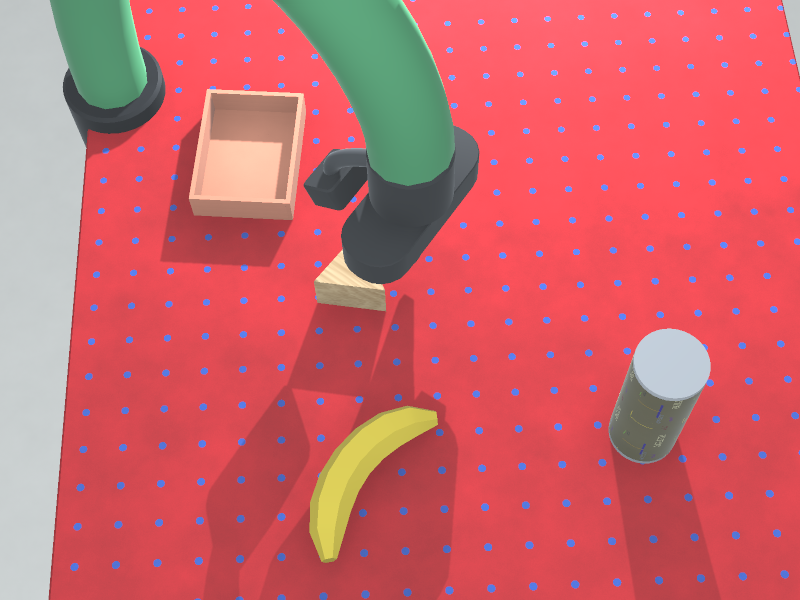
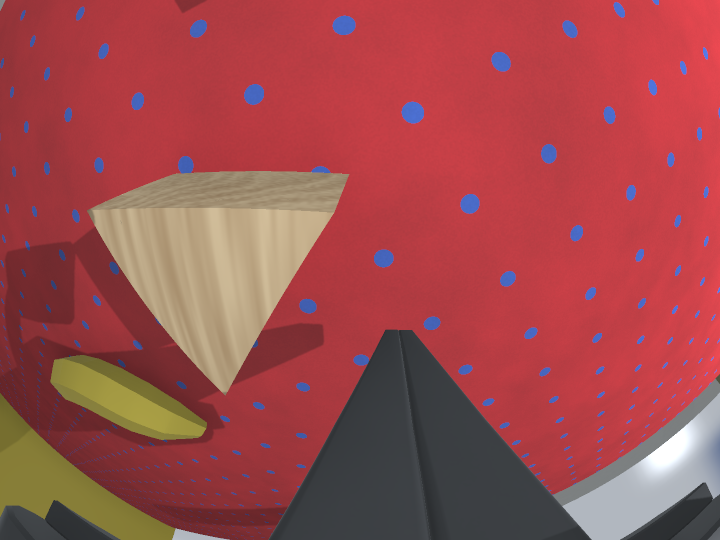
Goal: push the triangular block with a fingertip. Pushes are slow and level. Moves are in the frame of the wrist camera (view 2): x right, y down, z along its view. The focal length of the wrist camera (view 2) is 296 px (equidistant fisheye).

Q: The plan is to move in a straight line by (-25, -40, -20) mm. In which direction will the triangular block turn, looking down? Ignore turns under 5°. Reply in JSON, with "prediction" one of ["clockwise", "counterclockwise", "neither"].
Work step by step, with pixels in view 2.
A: The push goes from (397, 340) to (299, 186).
In view 2, it goes mostly up.
The center of mass is at (229, 250). Projected to the push's height, it's at (233, 246).
The push's line passes right of the center of mass.
Pushing up, right of the center of mass, turns it counterclockwise.
Answer: {"prediction": "counterclockwise"}
